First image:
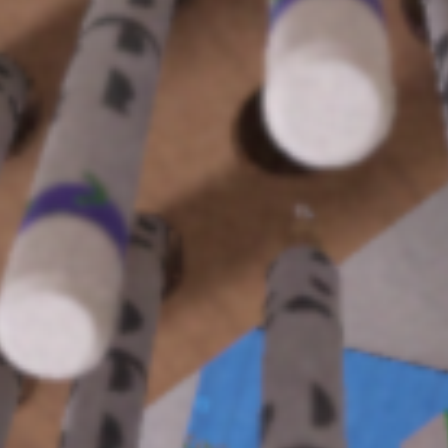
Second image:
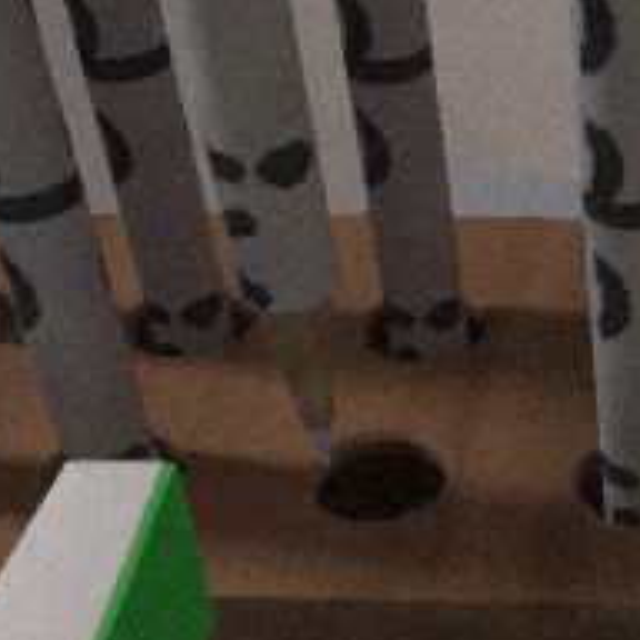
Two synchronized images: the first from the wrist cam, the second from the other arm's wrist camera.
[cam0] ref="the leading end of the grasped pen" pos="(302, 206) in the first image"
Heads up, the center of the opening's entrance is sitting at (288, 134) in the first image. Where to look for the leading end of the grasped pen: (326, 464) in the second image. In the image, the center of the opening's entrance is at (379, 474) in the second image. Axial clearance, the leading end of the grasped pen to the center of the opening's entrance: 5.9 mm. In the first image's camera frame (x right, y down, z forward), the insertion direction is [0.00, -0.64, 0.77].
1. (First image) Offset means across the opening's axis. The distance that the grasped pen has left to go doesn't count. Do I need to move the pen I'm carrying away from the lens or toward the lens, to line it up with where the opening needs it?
I need to move it toward the lens.
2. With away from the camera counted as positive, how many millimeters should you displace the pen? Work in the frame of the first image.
-6.3 mm
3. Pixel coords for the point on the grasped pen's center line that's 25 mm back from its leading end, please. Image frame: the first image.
(302, 309)
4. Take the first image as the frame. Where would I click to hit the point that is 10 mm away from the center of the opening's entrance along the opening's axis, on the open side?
(287, 169)
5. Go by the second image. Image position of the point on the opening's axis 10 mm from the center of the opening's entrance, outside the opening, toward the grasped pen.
(364, 387)
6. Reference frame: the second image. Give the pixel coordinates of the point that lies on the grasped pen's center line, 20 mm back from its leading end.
(287, 272)
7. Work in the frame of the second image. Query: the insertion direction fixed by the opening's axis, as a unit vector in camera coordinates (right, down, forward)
[0.02, 0.78, 0.63]
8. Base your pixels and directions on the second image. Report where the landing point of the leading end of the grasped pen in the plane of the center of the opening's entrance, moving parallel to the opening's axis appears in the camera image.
(337, 515)
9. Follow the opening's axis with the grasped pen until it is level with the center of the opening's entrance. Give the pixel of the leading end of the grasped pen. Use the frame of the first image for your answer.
(302, 185)
